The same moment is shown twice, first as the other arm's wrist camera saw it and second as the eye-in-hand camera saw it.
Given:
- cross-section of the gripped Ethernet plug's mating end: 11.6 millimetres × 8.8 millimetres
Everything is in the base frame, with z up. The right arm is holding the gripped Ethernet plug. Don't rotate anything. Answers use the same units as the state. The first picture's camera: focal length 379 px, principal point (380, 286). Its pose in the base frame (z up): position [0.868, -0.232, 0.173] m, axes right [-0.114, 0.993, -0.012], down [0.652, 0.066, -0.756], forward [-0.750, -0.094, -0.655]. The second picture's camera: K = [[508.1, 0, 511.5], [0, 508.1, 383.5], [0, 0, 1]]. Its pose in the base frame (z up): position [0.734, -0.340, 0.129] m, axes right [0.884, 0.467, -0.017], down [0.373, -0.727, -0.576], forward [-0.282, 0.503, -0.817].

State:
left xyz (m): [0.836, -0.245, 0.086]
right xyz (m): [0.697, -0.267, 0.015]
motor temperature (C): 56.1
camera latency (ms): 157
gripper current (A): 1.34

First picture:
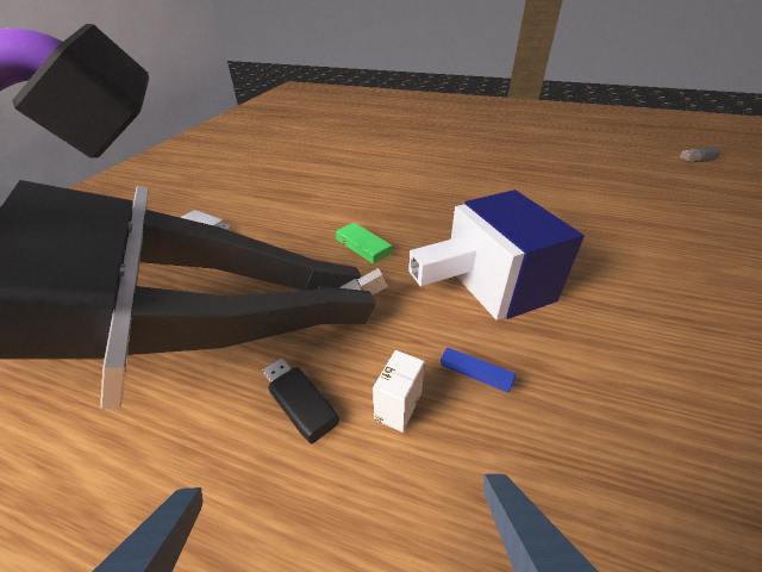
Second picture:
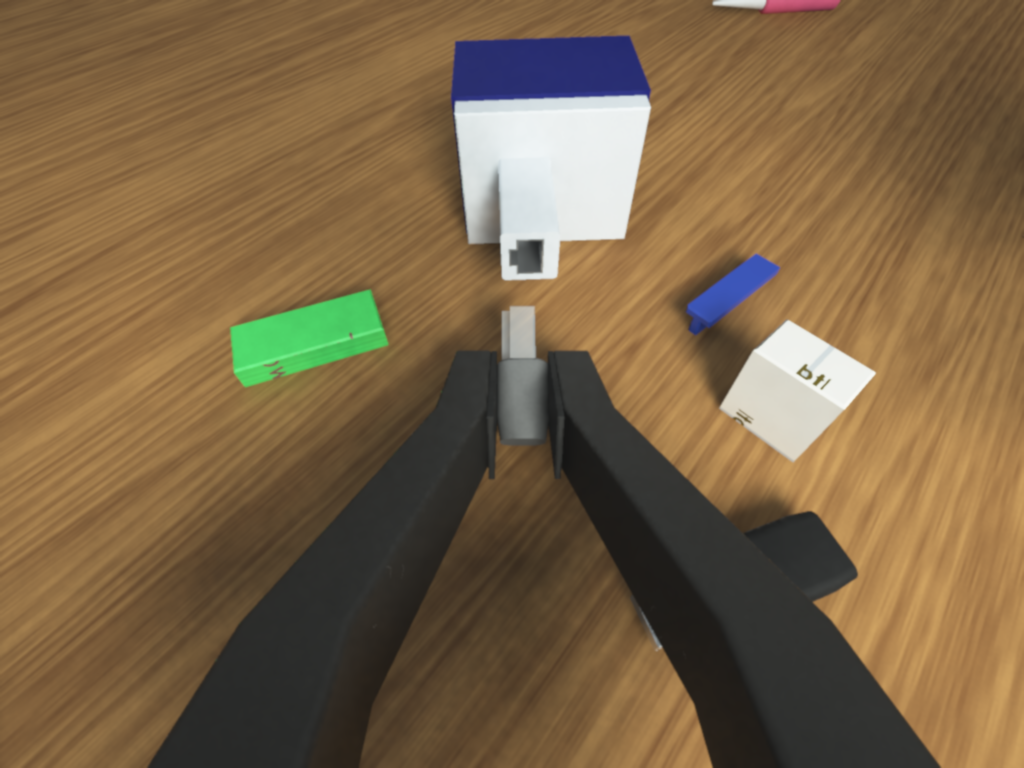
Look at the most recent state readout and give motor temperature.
56.1 C
